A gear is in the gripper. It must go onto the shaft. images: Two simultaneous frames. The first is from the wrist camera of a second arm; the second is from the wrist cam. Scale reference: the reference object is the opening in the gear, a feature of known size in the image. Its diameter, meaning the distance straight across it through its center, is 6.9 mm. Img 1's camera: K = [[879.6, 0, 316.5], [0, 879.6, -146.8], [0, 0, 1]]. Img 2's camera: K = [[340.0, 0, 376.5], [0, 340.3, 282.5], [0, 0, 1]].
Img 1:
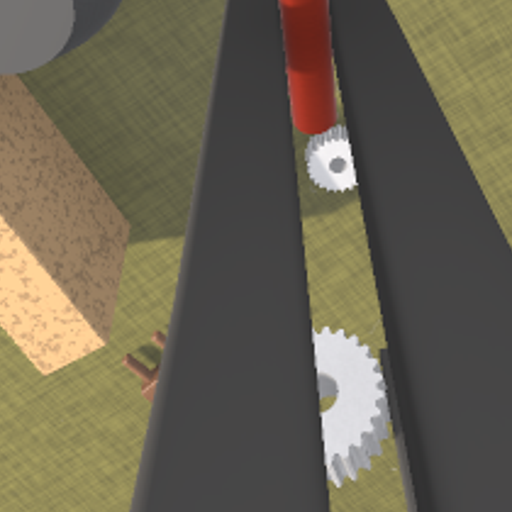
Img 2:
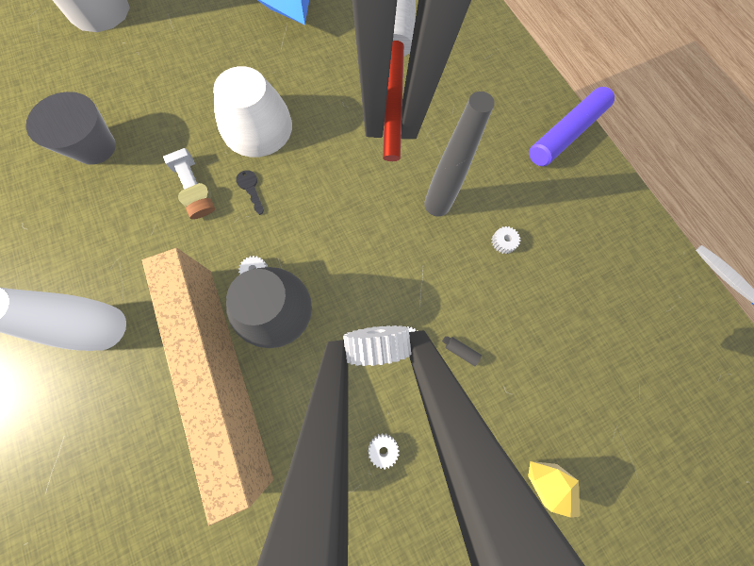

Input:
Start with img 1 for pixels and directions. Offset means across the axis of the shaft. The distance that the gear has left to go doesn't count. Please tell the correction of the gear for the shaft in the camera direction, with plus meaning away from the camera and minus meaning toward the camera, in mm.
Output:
+7 mm
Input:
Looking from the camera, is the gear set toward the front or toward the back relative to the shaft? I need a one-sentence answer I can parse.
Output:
It is set toward the front.
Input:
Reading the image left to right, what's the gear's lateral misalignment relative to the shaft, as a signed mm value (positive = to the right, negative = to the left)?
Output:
-4 mm
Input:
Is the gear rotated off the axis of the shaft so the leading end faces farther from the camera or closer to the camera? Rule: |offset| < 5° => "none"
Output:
none
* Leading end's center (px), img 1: (319, 392)
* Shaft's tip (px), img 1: (314, 116)
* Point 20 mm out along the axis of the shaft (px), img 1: (322, 202)
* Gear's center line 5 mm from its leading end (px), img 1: (325, 405)
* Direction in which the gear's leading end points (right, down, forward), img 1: [-0.20, -0.81, -0.55]
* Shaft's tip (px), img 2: (391, 158)
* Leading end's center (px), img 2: (376, 331)
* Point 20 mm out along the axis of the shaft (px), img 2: (389, 212)
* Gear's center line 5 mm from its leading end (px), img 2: (377, 345)
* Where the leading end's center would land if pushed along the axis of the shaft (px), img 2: (382, 151)
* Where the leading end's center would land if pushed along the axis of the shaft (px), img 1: (291, 157)
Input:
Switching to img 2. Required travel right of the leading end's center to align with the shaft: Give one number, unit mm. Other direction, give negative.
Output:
4
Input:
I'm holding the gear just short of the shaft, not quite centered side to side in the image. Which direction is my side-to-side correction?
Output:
Rightward.
